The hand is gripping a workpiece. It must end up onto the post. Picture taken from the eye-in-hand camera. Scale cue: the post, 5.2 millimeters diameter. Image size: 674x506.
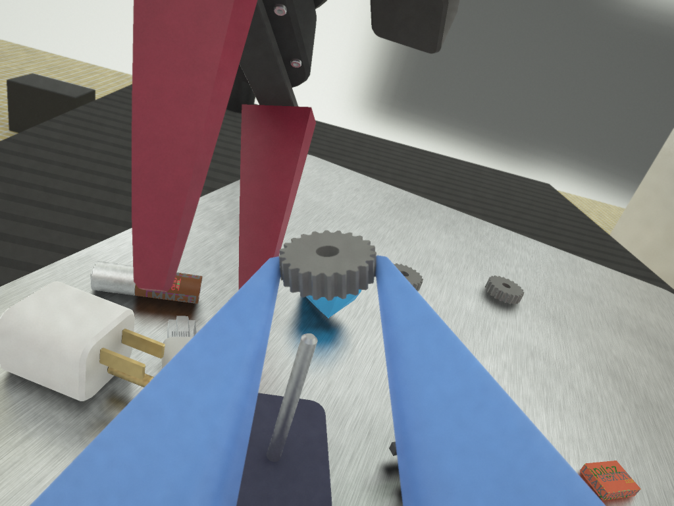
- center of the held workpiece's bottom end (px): (328, 274)
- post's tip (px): (310, 336)
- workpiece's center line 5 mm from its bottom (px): (327, 258)
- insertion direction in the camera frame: [-0.26, 0.85, 0.45]
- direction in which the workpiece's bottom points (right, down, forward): [0.02, 0.88, 0.47]
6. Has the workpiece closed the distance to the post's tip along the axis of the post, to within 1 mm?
no
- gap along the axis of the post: 24 mm
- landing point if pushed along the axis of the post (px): (307, 340)
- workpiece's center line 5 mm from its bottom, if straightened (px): (332, 258)
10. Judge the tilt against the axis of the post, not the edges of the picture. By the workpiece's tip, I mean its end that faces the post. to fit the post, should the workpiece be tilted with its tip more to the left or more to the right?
left
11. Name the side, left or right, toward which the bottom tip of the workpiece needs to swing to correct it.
left
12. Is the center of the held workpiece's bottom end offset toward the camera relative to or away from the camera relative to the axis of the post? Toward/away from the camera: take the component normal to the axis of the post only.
toward
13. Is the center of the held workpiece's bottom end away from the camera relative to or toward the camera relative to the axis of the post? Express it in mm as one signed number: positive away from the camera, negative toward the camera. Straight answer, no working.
-3
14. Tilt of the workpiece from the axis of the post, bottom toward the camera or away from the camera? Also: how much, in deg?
away, 2.5°
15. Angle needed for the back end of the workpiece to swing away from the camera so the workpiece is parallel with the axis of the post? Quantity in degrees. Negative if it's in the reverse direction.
2.5
